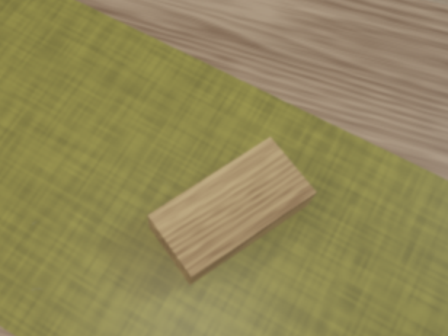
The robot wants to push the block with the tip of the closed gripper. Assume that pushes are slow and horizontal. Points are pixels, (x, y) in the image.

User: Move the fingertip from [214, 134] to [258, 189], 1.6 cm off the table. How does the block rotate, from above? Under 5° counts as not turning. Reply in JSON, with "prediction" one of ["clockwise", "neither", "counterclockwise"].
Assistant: {"prediction": "clockwise"}
